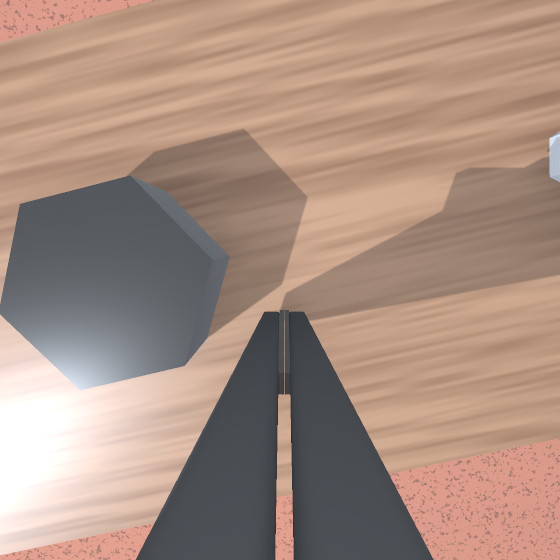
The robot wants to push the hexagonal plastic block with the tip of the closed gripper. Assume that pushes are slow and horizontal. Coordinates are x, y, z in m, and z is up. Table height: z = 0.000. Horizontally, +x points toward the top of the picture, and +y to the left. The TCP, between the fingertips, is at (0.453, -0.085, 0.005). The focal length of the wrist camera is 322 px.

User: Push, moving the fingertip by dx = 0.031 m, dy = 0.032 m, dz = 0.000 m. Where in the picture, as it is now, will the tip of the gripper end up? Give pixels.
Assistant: (201, 241)

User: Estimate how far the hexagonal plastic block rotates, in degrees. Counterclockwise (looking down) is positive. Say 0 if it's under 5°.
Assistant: 18
